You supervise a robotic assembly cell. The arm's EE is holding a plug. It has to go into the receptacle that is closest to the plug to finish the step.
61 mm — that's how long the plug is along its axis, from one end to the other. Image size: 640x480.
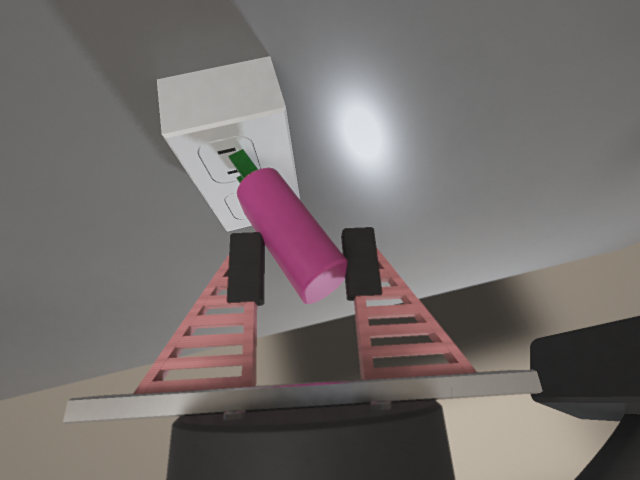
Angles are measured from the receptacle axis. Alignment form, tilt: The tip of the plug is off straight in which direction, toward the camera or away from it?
The tip is off straight by 5° away from the camera.
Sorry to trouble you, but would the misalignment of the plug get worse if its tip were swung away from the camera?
Yes
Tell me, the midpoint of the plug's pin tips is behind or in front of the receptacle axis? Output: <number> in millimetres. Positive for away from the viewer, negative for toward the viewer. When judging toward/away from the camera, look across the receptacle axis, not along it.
0.5
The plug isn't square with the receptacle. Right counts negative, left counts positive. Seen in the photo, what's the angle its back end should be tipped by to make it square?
18°
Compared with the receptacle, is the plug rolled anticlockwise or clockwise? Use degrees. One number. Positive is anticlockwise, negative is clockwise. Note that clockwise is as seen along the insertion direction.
-2
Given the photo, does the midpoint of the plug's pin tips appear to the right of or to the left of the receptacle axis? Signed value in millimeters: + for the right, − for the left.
2.9
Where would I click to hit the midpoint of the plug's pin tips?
x=239, y=164
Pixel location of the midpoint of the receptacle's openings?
x=231, y=161
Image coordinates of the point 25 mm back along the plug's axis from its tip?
x=271, y=208
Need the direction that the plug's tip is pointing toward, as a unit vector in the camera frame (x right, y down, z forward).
[-0.56, -0.73, 0.39]
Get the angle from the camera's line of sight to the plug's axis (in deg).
49
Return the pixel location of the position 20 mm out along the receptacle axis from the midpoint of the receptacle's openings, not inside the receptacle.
x=239, y=204
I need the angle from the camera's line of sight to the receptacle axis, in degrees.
50
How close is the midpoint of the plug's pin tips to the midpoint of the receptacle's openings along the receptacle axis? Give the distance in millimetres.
1.4 mm
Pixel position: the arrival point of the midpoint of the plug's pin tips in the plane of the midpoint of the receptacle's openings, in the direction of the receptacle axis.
x=238, y=161
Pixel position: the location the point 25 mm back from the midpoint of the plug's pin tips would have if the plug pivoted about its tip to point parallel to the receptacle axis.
x=250, y=218
